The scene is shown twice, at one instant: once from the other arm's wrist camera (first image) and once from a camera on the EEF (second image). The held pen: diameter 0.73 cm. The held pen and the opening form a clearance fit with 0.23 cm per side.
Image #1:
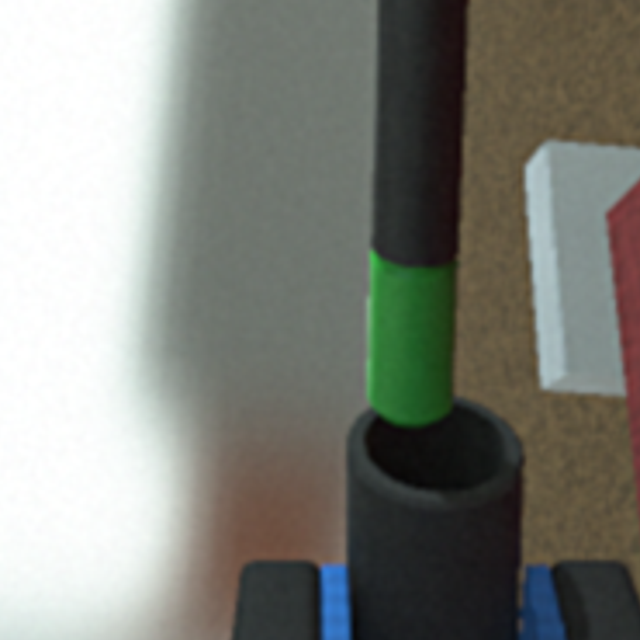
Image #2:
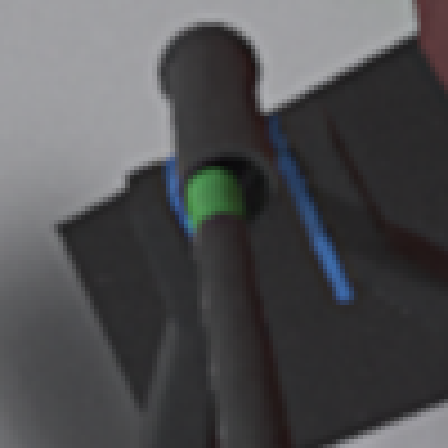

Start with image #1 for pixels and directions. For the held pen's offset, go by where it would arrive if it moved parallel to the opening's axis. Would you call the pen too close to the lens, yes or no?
No
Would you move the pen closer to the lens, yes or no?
Yes
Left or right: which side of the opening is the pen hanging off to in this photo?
left
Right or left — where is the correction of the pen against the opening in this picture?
Right
